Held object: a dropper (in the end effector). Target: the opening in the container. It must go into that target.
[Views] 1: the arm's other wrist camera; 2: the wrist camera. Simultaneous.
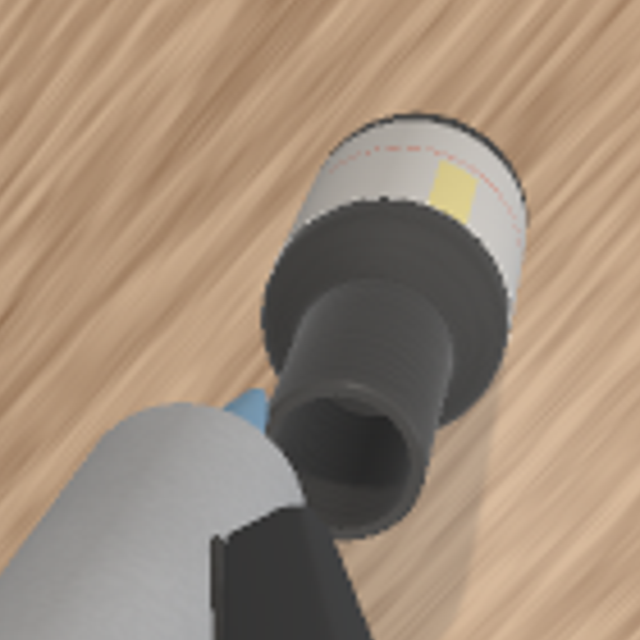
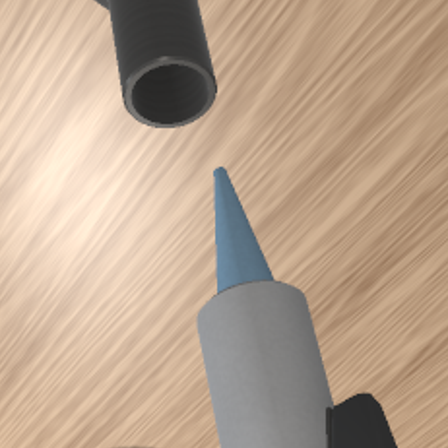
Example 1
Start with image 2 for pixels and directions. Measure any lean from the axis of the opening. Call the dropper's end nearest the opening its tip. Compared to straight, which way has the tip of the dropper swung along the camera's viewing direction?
Toward the camera
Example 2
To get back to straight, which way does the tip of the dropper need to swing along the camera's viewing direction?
Away from the camera
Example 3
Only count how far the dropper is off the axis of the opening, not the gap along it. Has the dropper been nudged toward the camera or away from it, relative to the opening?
Away from it
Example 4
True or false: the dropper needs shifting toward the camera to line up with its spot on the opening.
True
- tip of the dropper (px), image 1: [255, 399]
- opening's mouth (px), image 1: [338, 463]
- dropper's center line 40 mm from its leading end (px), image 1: [155, 573]
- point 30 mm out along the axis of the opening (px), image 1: [289, 615]
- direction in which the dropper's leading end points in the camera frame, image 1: [0.25, -0.29, 0.93]
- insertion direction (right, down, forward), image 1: [0.23, -0.35, 0.91]
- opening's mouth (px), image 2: [170, 95]
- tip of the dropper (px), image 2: [219, 171]
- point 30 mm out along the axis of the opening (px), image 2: [196, 234]
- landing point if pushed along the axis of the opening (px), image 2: [211, 131]
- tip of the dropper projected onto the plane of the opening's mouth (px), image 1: [272, 360]
